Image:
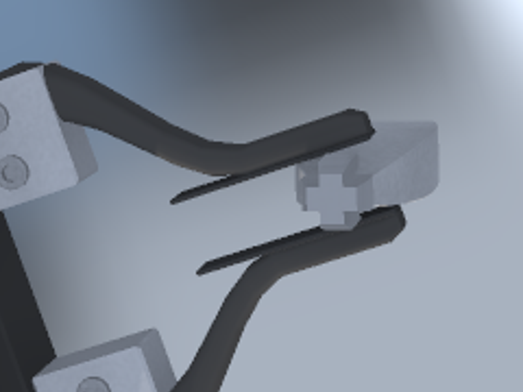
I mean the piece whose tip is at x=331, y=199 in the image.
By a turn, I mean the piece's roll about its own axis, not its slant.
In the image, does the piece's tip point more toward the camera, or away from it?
toward
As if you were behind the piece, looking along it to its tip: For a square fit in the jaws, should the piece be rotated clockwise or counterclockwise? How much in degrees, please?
clockwise, 18°
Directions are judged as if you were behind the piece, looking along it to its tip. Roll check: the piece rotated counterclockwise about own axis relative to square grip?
yes
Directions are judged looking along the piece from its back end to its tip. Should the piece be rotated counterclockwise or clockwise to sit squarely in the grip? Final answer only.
clockwise
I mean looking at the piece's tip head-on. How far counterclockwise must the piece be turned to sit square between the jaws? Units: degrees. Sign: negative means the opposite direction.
18
